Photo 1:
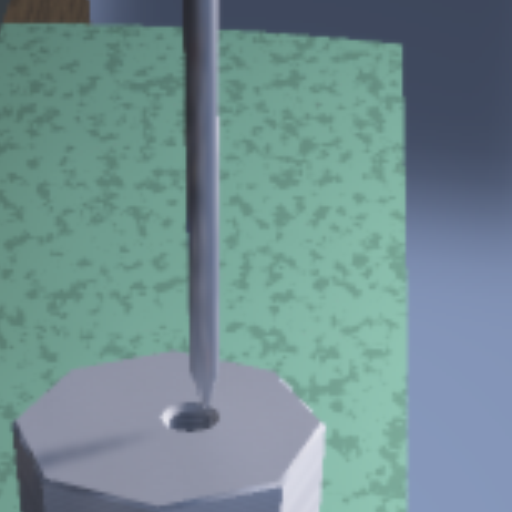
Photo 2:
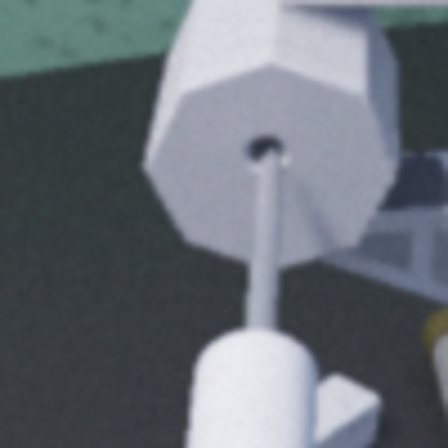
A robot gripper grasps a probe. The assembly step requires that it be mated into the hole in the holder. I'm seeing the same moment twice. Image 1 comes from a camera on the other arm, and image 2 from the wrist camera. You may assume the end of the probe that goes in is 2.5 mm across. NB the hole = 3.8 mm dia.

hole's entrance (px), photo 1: (190, 416)
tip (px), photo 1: (205, 408)
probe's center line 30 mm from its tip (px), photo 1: (200, 55)
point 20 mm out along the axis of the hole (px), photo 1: (190, 192)
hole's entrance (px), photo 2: (265, 154)
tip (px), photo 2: (272, 150)
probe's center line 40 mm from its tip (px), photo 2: (256, 392)
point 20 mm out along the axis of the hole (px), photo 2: (254, 259)
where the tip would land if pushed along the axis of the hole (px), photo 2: (273, 144)
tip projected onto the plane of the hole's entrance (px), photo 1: (205, 421)
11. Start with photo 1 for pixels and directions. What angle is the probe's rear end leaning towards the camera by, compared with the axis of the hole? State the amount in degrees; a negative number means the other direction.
1
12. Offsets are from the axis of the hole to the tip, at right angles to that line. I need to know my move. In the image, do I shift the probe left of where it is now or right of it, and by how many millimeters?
Left of it, 1.2 mm
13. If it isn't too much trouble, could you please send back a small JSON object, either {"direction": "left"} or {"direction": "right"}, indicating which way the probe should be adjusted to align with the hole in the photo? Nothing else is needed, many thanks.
{"direction": "left"}
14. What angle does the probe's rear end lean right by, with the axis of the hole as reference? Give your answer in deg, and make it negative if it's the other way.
-1
